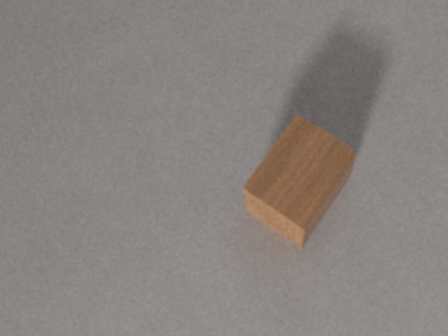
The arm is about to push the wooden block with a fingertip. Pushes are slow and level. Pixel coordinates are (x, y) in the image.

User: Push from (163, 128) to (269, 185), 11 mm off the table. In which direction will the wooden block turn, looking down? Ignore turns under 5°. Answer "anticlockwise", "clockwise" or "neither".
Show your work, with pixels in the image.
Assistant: In the image, it goes mostly right.
The center of mass is at (299, 182).
The push's line passes below the center of mass.
Pushing right, below the center of mass, turns it counterclockwise.
Answer: anticlockwise
